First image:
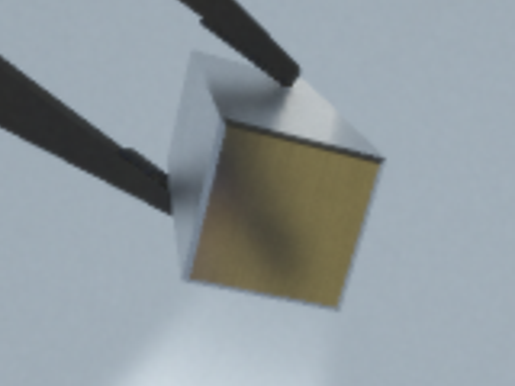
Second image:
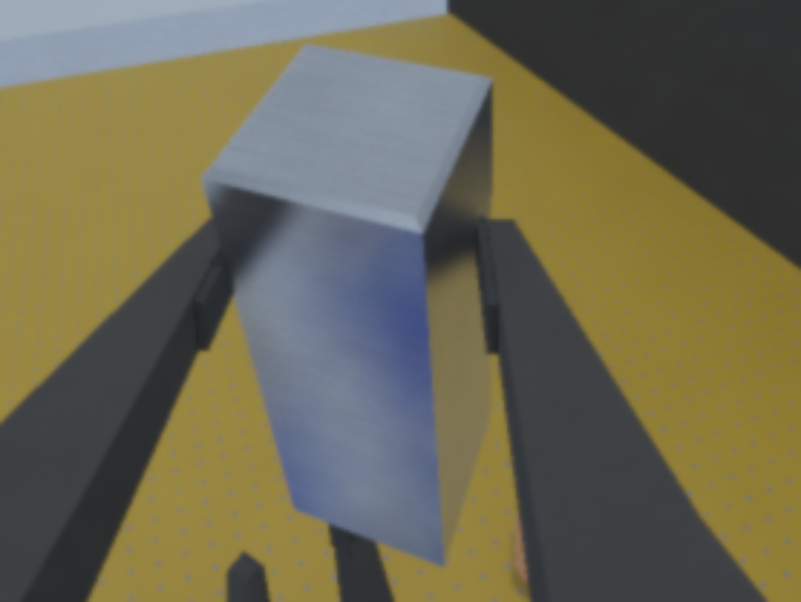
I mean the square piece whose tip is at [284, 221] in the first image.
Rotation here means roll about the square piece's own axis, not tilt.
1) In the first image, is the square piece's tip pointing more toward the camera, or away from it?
toward
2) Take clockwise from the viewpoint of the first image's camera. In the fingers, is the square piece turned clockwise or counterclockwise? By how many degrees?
counterclockwise, 19°
